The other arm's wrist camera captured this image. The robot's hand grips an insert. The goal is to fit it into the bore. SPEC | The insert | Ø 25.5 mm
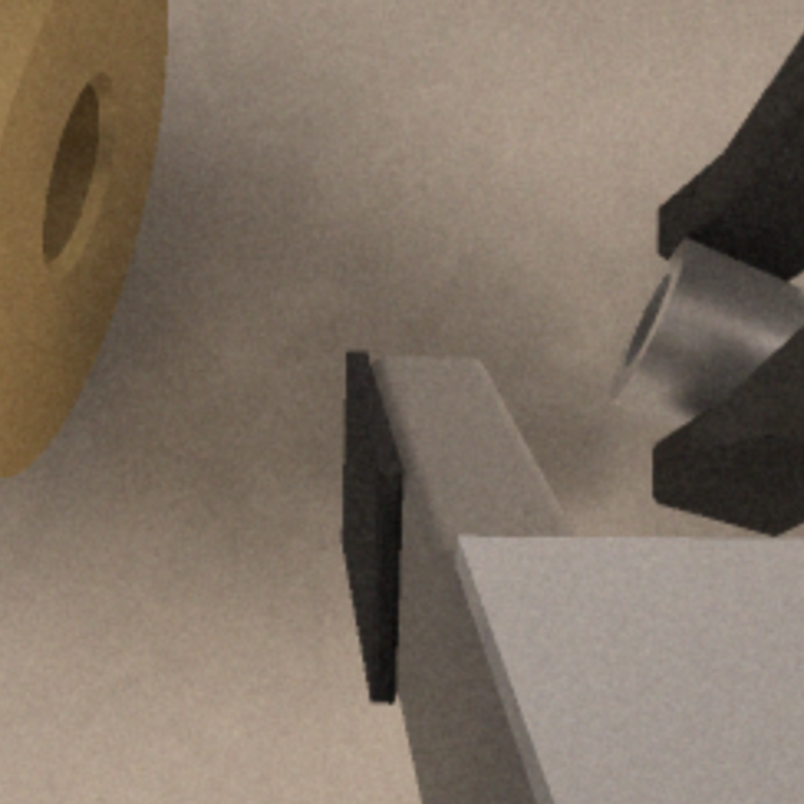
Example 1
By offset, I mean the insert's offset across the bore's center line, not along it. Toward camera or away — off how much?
11.6 mm away from the camera.
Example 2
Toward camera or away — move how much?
11.6 mm toward the camera.
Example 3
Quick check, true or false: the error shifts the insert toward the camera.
False
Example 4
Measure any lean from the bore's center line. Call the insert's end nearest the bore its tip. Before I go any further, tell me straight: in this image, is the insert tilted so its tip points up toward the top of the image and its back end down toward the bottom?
Yes
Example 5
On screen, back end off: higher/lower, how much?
Lower, 10°
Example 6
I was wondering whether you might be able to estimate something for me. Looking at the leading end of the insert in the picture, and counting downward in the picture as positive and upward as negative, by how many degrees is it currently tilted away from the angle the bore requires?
-10°
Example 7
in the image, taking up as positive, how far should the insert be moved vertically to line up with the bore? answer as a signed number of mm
+0.7 mm
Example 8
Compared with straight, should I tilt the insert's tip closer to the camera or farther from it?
Farther from the camera.
